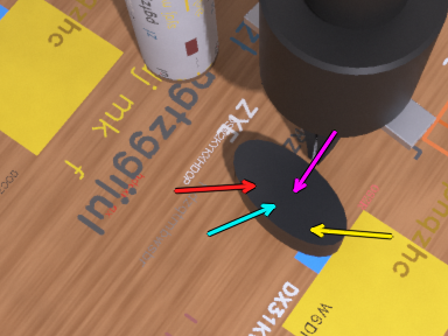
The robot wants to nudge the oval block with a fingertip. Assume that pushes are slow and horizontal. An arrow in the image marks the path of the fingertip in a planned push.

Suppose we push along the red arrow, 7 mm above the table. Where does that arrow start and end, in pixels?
From (176, 190) to (253, 186)

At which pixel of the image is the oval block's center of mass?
(288, 198)

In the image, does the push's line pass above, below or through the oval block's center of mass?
Above it

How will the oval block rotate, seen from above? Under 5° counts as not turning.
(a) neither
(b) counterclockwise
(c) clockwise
c
